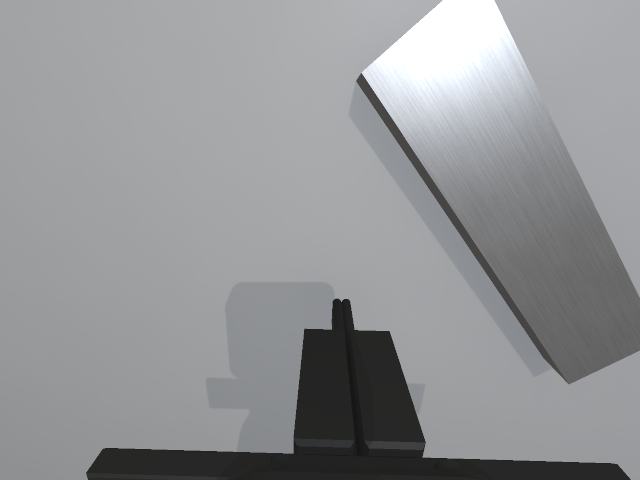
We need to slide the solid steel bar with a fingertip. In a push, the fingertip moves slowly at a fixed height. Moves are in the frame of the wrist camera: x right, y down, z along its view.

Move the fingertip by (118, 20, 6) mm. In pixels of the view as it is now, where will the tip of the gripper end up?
(584, 350)

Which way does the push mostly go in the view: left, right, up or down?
right

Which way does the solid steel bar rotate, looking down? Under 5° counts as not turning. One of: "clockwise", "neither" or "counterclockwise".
counterclockwise
